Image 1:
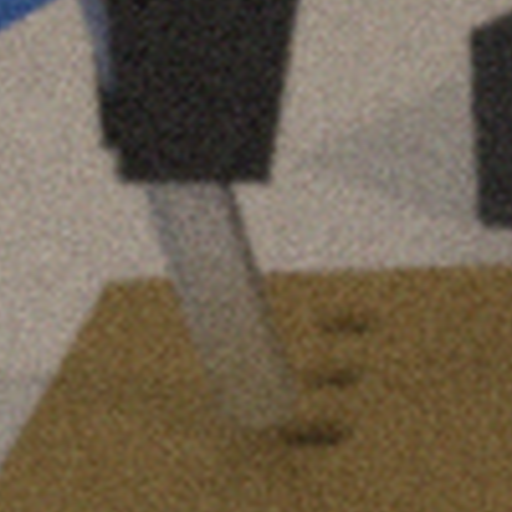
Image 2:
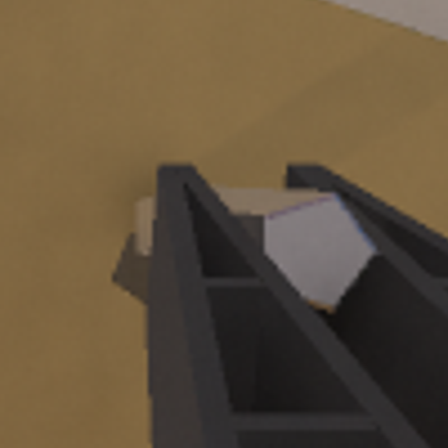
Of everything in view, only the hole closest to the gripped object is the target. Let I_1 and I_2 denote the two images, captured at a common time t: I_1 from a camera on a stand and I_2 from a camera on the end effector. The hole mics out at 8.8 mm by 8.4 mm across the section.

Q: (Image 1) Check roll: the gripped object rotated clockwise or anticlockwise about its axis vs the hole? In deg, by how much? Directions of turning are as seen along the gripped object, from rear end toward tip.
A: 18° anticlockwise

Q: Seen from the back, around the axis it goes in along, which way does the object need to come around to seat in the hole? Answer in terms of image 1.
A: Clockwise

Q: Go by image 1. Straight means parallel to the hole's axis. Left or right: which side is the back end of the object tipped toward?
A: Left

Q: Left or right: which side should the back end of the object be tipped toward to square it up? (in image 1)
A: Right

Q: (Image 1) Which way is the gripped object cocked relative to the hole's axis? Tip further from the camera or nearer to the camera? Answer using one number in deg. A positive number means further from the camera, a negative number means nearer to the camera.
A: 6

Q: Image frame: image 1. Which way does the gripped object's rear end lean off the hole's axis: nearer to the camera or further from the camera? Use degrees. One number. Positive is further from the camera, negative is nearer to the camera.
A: -6

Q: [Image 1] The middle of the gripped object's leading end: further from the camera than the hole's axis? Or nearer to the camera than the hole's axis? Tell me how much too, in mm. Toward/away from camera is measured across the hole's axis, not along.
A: 0.3 mm further
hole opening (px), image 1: (315,432)
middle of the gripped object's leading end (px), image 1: (262,412)
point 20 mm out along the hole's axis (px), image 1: (299,242)
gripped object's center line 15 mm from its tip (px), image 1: (218,281)
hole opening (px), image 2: (152,267)
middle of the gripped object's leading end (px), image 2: (172,226)
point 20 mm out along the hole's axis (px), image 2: (203,325)
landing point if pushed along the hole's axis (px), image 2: (166,220)
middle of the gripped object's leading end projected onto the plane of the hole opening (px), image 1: (264,435)

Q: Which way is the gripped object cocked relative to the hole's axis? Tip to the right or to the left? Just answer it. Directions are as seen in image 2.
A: right

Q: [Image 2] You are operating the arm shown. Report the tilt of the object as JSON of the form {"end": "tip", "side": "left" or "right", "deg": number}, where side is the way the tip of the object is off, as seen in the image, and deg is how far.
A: {"end": "tip", "side": "right", "deg": 4}
